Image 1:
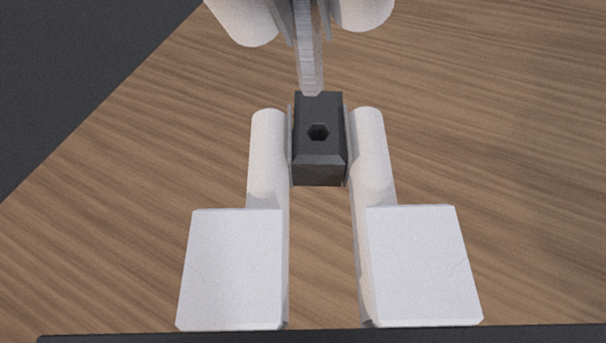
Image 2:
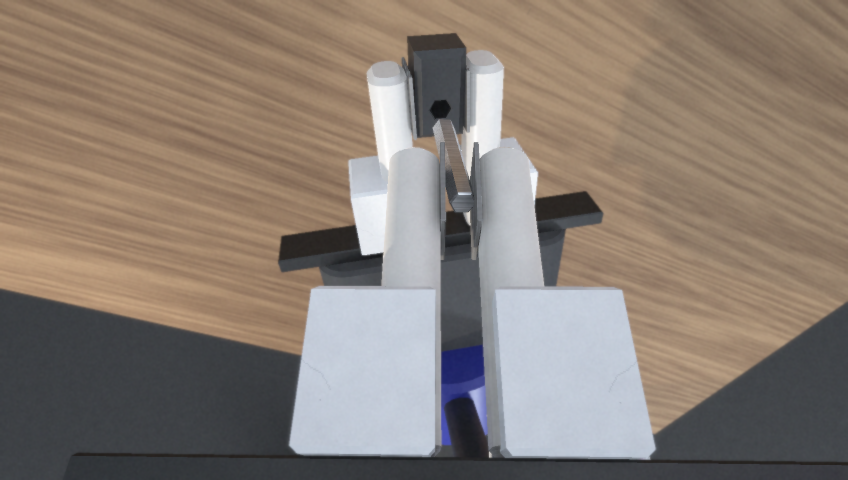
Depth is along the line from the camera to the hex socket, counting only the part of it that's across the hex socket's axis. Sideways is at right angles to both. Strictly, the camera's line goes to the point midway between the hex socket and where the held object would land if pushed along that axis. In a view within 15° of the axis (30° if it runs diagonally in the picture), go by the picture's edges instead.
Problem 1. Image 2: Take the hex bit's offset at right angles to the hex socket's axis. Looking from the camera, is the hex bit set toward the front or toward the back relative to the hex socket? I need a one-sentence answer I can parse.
It is set toward the front.
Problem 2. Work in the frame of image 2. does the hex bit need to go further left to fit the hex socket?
no
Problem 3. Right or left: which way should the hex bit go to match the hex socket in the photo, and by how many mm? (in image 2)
Right, 1.3 mm
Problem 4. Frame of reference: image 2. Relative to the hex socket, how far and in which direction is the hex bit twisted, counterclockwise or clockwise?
It's twisted 6° clockwise.
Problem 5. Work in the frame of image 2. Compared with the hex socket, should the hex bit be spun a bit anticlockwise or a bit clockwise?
anticlockwise
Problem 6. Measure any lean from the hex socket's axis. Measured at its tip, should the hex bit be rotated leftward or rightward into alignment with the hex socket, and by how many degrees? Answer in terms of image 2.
Leftward, 4°
